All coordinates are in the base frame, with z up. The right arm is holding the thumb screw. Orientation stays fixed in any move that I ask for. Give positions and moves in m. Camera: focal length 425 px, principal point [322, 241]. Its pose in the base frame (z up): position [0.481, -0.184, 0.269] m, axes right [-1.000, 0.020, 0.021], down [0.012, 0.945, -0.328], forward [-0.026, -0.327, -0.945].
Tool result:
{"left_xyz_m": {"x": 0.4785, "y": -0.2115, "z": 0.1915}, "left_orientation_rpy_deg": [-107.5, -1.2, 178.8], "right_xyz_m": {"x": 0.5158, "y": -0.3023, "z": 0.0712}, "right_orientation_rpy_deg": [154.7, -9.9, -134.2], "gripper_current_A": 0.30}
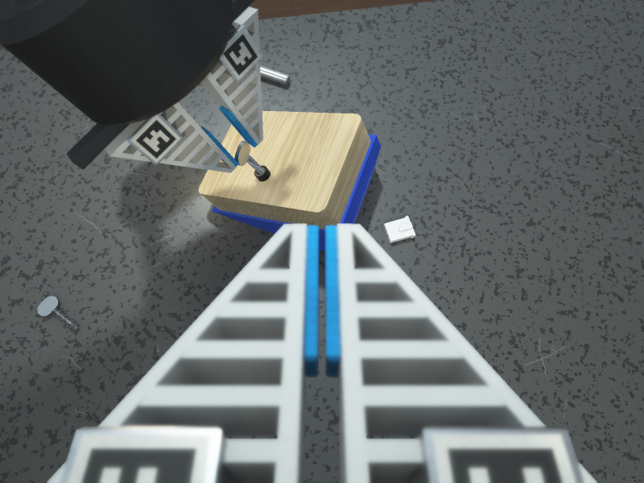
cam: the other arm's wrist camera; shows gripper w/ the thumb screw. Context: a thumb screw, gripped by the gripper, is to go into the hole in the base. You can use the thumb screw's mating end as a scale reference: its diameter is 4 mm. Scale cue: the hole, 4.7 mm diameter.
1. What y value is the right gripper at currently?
-0.3023
